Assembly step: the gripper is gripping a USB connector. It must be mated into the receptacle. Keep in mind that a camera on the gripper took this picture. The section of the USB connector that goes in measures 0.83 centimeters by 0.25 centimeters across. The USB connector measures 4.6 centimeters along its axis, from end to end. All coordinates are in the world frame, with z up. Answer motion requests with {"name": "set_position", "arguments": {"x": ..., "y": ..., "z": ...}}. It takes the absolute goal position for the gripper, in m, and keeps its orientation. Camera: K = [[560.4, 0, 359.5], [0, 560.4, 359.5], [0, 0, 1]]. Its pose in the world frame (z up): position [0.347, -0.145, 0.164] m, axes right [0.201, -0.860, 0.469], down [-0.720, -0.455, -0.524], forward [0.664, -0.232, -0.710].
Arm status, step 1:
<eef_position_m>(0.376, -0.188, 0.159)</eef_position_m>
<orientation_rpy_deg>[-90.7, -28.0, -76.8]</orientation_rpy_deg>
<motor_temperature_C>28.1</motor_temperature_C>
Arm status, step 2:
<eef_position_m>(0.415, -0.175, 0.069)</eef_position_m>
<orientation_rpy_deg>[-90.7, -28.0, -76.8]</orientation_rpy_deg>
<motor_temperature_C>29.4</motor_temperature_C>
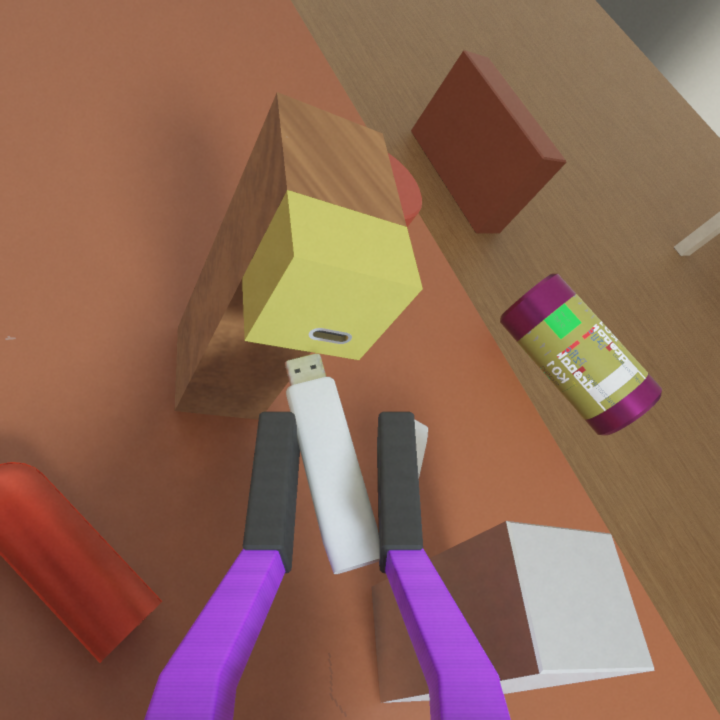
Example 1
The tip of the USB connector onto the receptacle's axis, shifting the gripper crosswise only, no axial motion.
{"name": "set_position", "arguments": {"x": 0.416, "y": -0.179, "z": 0.077}}

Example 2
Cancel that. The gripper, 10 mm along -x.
{"name": "set_position", "arguments": {"x": 0.405, "y": -0.175, "z": 0.069}}

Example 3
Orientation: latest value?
[-90.7, -28.0, -76.8]

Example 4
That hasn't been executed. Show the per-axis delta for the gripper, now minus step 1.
(0.039, 0.013, -0.090)
